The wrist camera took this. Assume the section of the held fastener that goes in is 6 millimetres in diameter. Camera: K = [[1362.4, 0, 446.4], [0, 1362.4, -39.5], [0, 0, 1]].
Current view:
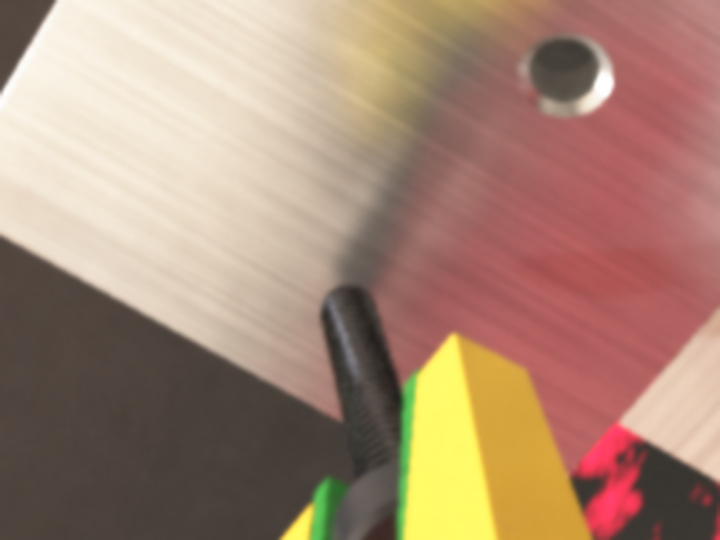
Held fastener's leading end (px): x=347, y=309
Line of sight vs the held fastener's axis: 26°
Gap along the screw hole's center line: 3 mm
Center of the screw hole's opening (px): x=564, y=75

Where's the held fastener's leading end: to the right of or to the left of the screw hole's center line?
Left

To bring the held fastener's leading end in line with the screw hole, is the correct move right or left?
Right
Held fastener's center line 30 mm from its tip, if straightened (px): x=302, y=530

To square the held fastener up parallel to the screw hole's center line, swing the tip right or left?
Right

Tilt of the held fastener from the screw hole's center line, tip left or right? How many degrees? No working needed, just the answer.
Left, 13°

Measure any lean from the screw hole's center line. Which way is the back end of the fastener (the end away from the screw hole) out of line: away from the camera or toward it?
Toward it

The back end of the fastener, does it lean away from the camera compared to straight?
No
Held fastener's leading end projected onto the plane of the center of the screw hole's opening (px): x=350, y=292
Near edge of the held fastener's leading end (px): x=348, y=282
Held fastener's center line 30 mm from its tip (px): x=389, y=466

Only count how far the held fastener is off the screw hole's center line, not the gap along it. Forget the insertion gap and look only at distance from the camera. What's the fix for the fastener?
Move it toward the camera.
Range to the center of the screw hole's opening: 13.4 cm
